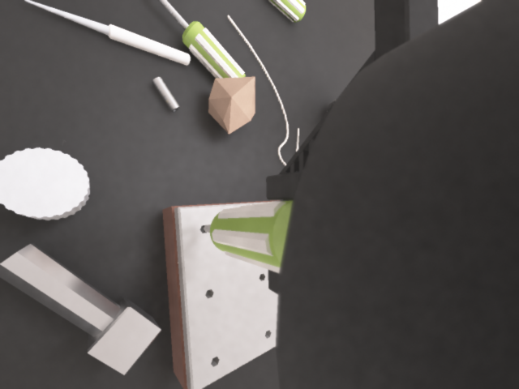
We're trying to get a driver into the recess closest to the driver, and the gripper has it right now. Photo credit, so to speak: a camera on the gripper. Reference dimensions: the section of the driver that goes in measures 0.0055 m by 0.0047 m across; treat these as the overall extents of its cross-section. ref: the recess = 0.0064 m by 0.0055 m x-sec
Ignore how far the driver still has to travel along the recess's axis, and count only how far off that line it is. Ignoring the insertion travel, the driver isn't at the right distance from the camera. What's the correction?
Move it farther from the camera.

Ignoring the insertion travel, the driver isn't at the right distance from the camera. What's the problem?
It's too close to the camera.

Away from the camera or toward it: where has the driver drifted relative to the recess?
Toward it

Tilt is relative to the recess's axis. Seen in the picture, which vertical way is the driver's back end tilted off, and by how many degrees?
Down, 2°

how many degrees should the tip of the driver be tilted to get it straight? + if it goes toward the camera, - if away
+6°

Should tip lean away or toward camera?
toward
